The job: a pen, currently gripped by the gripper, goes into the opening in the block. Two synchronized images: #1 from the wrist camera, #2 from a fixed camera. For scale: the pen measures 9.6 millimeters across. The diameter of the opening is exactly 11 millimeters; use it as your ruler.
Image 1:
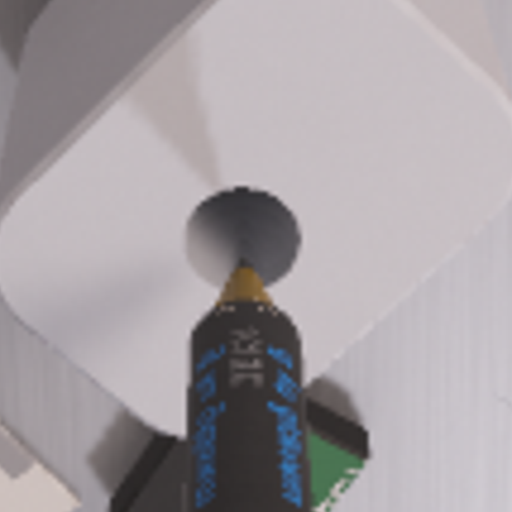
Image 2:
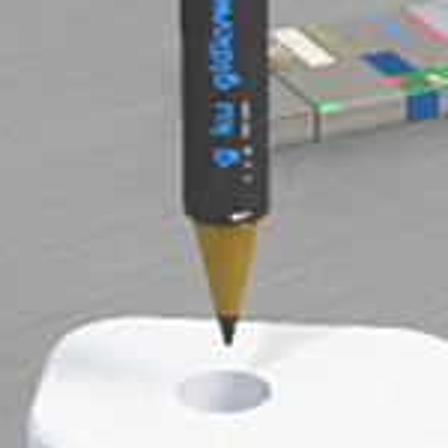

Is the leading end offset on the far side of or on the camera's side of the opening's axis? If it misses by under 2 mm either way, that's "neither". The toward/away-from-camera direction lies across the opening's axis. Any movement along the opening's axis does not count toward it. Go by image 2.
neither
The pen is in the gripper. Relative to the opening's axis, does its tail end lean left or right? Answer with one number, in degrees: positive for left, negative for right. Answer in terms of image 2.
0
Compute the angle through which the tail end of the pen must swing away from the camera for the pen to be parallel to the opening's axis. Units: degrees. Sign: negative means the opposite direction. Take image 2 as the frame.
0
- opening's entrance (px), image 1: [242, 240]
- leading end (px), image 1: [243, 261]
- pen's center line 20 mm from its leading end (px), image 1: [245, 369]
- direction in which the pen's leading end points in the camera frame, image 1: [0.01, -0.44, 0.90]
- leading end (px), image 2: [228, 344]
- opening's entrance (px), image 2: [223, 391]
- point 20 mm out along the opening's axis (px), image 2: [222, 229]
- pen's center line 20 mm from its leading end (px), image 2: [226, 179]
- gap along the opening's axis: 6 mm
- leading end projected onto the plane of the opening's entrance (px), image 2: [228, 390]
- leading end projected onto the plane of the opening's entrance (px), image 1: [242, 234]
